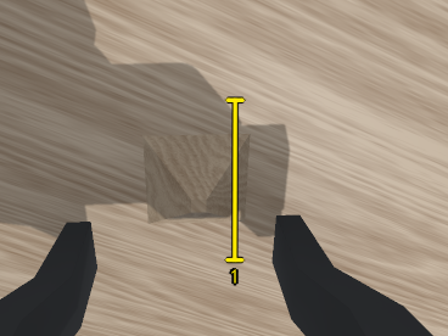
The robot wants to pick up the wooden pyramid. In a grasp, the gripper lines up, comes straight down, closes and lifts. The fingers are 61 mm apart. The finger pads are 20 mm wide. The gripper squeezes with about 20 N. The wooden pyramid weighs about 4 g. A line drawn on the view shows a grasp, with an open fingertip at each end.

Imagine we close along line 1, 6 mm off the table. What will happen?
It slips out of the fingers as they lift.
